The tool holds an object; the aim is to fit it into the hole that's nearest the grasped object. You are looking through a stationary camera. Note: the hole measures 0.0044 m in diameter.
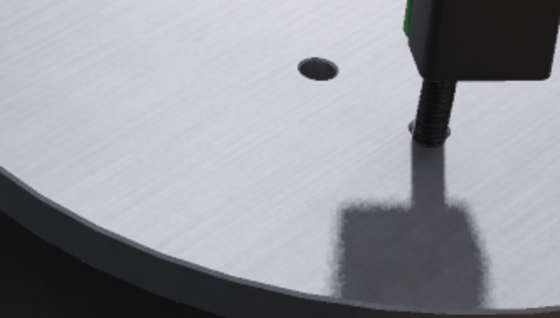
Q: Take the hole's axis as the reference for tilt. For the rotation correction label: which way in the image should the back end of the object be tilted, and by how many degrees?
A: Left, 2.4°

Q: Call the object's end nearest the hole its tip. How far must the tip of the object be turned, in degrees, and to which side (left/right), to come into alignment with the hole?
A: 2.4 degrees, right

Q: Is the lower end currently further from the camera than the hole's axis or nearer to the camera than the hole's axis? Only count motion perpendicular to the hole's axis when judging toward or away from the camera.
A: nearer
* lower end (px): [428, 139]
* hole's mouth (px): [429, 129]
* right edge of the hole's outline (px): [448, 132]
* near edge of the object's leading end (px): [426, 148]
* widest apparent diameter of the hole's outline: 38 px
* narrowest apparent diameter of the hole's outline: 21 px
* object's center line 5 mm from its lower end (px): [435, 102]
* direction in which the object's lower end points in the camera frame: [-0.12, 0.85, 0.51]
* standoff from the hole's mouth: 0.2 mm
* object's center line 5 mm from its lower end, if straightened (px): [433, 102]
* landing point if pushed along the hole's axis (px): [427, 140]
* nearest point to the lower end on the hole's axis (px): [429, 127]
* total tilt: 2.4°
